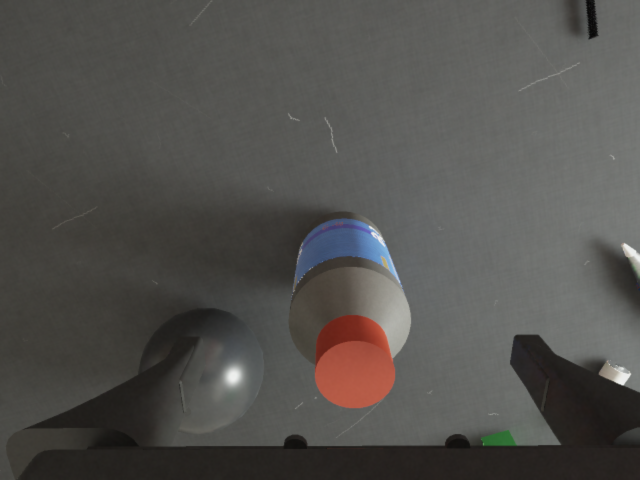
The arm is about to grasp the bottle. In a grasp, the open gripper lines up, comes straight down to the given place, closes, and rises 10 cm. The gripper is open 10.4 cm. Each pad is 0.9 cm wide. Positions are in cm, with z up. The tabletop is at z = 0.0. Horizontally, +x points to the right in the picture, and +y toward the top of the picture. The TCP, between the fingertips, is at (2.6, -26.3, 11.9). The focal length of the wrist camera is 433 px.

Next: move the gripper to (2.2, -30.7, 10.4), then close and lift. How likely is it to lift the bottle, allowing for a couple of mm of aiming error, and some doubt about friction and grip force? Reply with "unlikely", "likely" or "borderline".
unlikely
